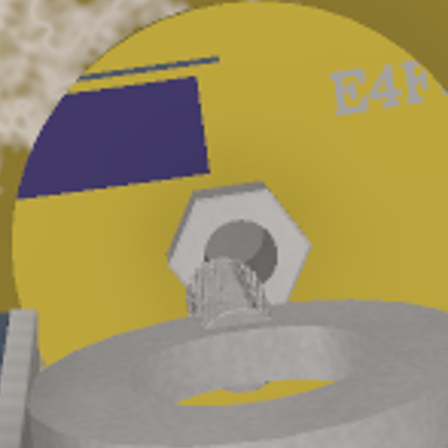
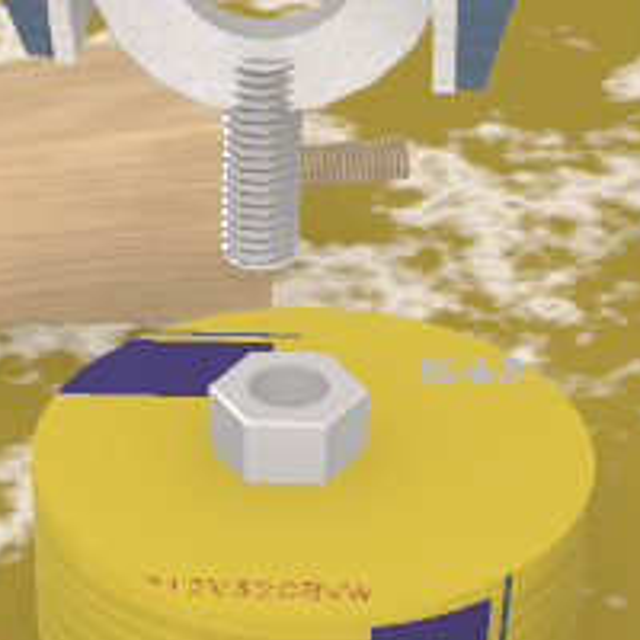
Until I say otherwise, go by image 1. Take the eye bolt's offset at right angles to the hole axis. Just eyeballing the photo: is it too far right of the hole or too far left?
It's too far left.
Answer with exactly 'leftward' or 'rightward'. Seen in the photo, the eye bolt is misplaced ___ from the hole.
leftward
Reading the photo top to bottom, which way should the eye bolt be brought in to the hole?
Toward the top
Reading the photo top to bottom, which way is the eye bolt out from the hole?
Toward the bottom
